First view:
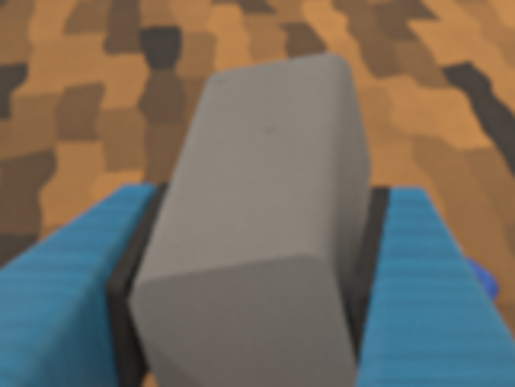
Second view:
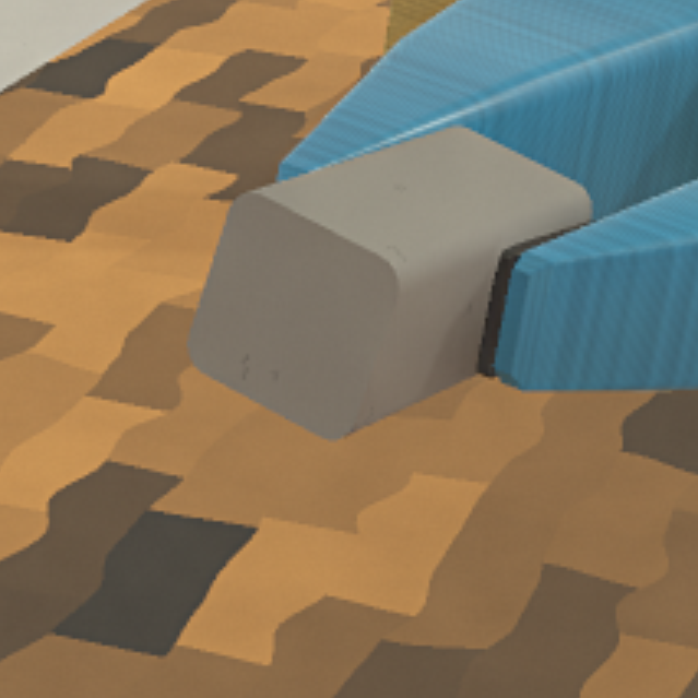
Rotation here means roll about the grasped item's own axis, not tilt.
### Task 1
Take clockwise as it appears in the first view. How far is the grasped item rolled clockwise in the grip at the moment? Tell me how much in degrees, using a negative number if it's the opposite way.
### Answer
-8.5
